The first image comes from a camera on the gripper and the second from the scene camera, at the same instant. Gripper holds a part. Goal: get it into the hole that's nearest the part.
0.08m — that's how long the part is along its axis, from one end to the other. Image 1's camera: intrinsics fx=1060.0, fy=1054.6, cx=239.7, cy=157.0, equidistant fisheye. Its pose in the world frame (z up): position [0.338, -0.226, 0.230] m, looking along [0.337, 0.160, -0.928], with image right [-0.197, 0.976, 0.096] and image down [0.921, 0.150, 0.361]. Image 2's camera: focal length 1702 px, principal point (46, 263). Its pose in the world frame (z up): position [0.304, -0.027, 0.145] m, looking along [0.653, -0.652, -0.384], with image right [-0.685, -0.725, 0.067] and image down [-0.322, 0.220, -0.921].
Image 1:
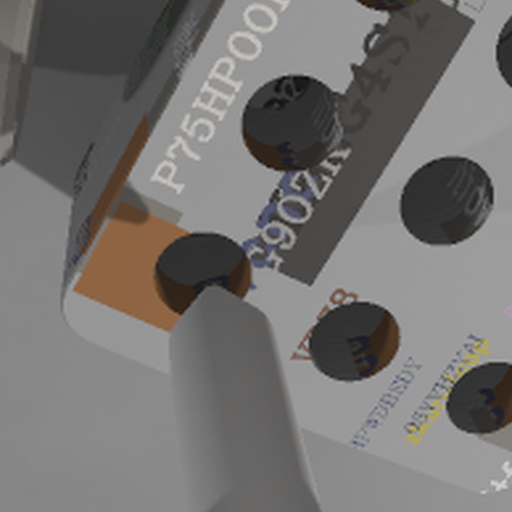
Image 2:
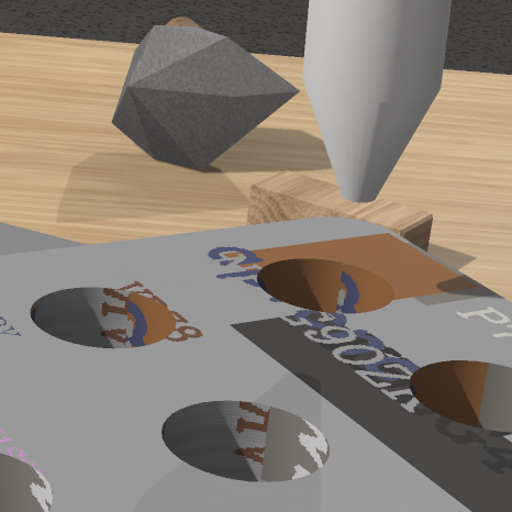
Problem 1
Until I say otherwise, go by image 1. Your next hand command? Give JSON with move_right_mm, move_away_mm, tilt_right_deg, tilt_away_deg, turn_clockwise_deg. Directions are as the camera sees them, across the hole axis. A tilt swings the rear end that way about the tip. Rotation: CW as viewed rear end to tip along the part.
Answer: {"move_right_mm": -1.3, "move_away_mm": 3.1, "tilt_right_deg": -1, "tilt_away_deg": -2, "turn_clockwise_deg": 0}
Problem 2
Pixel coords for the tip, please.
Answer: (213, 296)
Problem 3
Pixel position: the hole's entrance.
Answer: (202, 276)
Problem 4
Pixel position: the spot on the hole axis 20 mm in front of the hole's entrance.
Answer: (210, 332)
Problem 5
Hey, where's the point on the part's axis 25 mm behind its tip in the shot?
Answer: (228, 380)
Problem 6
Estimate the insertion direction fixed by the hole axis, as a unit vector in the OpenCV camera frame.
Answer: [-0.10, -0.36, 0.93]
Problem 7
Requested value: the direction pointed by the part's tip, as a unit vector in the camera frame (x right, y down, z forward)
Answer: [-0.11, -0.39, 0.91]
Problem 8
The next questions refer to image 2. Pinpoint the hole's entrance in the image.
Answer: (325, 285)
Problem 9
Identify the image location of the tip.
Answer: (358, 196)
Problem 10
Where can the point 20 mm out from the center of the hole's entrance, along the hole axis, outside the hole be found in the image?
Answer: (345, 140)
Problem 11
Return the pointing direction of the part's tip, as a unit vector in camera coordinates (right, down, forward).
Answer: [-0.03, 0.92, 0.38]
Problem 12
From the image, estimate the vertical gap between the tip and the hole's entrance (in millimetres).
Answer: 13.5 mm
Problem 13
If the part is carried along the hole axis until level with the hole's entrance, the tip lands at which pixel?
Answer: (344, 294)
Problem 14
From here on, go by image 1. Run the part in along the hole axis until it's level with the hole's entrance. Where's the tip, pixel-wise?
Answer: (208, 260)
